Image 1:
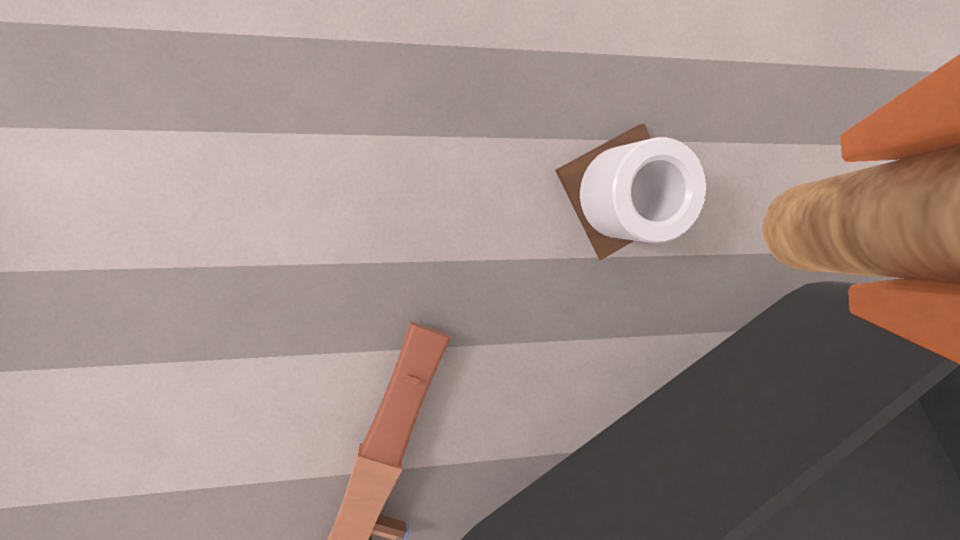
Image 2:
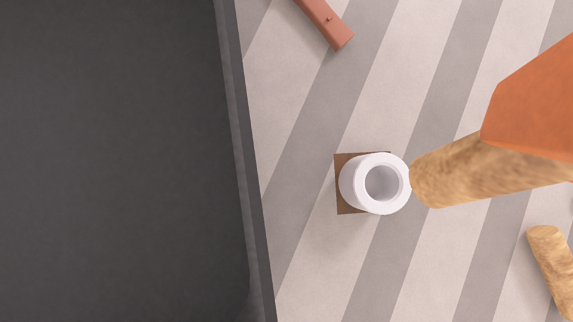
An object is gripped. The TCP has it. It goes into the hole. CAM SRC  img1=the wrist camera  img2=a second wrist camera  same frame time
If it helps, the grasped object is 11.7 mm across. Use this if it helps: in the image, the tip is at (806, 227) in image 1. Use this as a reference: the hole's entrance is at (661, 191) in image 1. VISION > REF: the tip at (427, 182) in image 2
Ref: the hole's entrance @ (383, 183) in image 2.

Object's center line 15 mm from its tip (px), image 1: (887, 220)
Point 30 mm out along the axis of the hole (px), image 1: (794, 184)
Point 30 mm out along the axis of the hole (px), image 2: (448, 187)
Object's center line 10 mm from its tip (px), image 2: (471, 168)
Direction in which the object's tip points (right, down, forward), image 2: [-0.34, 0.33, 0.88]
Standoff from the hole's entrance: 31.2 mm
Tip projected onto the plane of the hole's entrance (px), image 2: (366, 180)
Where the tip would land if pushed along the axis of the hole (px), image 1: (666, 220)

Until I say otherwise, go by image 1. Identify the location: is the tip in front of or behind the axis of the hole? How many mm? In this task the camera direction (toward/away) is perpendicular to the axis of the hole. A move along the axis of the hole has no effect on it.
1.4 mm behind

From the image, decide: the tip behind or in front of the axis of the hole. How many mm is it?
1.4 mm behind

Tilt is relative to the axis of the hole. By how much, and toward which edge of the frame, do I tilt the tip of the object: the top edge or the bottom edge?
5.2° toward the top edge

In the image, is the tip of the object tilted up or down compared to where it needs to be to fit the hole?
down

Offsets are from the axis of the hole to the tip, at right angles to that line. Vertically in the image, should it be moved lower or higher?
Higher

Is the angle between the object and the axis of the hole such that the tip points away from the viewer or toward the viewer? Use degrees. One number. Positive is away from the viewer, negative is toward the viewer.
20.8

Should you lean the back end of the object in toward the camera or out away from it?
away
